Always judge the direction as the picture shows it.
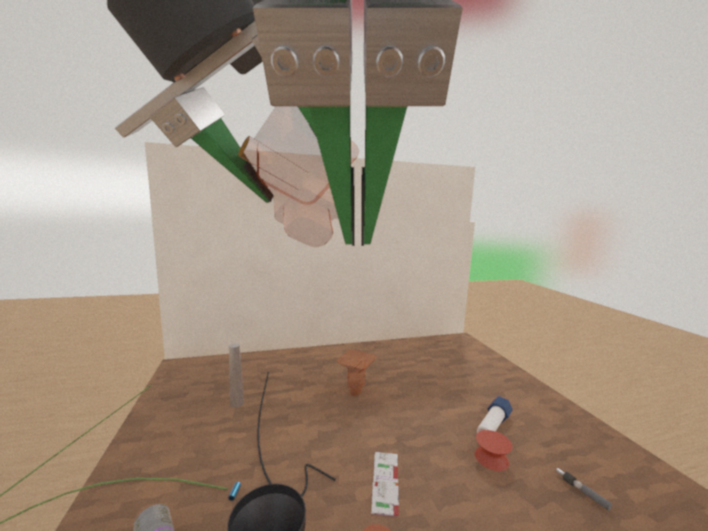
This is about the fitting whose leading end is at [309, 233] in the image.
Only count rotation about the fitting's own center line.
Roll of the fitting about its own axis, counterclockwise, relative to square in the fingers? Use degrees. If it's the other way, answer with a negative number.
19.8
